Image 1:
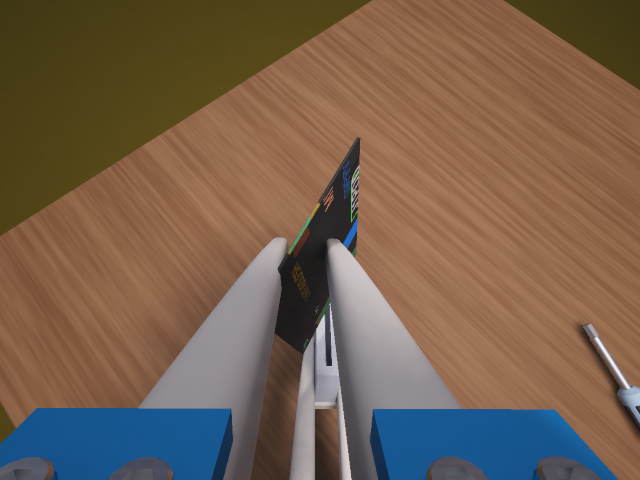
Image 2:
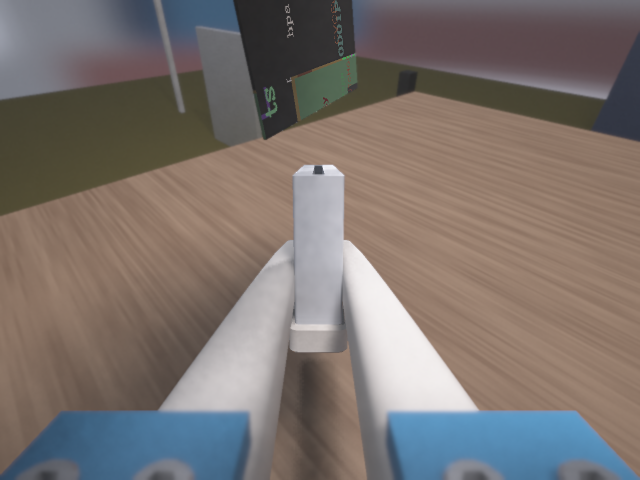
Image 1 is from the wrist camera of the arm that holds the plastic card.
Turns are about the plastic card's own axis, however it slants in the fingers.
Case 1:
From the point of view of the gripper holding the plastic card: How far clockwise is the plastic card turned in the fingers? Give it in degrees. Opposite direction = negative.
28.3

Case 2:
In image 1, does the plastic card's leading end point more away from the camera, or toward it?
away
